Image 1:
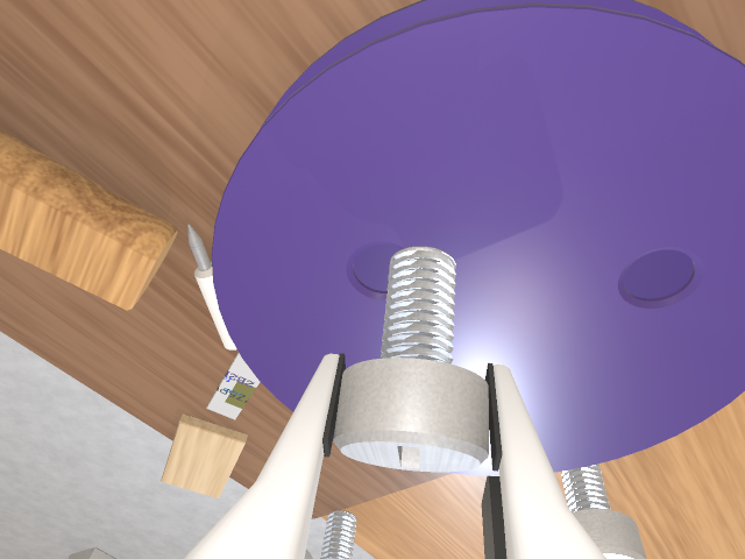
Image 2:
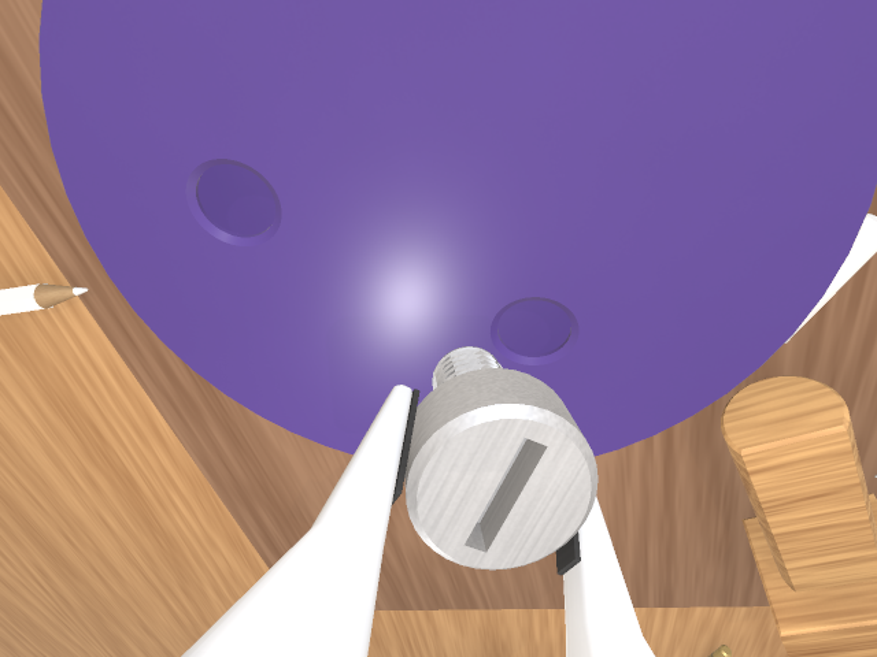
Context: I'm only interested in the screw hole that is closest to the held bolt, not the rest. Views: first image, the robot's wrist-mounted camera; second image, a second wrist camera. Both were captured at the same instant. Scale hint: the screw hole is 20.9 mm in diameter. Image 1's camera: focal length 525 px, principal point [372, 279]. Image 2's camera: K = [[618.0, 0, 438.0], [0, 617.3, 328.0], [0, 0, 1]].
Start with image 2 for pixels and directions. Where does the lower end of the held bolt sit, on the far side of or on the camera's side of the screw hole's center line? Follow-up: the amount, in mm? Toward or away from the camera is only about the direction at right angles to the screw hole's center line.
far side, 6.6 mm
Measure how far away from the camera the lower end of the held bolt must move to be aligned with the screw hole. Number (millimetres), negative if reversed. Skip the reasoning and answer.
-6.6
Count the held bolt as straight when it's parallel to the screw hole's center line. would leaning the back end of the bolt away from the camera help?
yes
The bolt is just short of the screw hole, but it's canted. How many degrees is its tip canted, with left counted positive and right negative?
+11°
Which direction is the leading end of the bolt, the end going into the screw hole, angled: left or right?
left
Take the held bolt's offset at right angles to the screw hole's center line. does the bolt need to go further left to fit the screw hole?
no
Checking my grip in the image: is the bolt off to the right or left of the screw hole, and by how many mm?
Left, 18.2 mm
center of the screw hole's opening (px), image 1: [383, 272]
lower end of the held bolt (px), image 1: [422, 262]
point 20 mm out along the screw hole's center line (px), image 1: [377, 312]
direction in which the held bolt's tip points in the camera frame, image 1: [0.10, -0.87, 0.48]
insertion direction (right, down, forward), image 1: [0.10, -0.62, 0.77]
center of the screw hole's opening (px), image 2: [534, 332]
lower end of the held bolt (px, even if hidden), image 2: [467, 377]
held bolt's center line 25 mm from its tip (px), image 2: [480, 420]
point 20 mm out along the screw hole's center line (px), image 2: [535, 381]
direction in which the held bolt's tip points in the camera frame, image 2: [-0.08, -0.33, 0.94]
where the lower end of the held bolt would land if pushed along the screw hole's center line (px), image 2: [470, 348]
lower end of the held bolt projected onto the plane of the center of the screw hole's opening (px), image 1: [423, 238]
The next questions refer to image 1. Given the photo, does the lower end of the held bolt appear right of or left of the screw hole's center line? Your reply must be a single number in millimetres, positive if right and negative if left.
12.1
